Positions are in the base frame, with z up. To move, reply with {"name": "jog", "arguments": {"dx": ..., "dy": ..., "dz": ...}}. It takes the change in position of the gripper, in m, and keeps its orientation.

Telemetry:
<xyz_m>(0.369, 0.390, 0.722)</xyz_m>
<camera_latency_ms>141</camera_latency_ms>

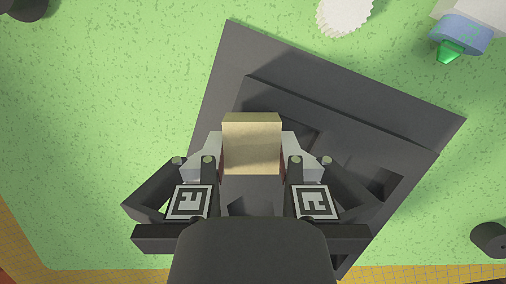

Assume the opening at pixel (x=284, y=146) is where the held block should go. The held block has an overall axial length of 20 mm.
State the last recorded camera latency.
141 ms
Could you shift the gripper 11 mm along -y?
{"name": "jog", "arguments": {"dx": 0.000, "dy": -0.011, "dz": 0.000}}
